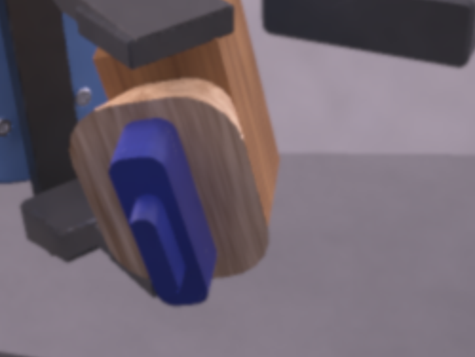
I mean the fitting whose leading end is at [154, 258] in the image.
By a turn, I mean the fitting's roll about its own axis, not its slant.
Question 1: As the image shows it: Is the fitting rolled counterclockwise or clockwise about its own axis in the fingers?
Counterclockwise
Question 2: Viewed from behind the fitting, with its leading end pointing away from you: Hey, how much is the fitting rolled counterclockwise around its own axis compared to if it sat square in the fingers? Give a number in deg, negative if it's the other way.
-13
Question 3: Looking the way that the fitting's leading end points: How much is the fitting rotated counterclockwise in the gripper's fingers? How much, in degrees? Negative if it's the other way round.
-13
